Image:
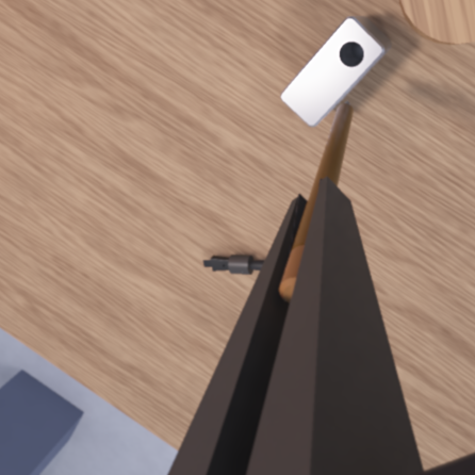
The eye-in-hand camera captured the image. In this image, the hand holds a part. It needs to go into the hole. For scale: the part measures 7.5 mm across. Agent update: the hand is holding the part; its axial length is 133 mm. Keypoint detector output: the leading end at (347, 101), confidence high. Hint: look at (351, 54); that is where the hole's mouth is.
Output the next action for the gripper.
Tilt the part's tail end 5.4° left and 7.0° up in the image, pivoting on its leading end. Shift the part 21 mm up in the image. Then push it straight in.
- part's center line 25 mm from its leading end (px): (343, 119)
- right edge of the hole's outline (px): (364, 54)
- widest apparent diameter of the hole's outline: 27 px
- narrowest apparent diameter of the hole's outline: 26 px
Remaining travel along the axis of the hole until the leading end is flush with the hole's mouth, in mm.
Unclear from nearly end-on: probably 3 to 27 mm. A look from the side would settle it.
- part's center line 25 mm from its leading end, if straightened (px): (337, 112)
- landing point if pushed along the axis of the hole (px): (353, 95)
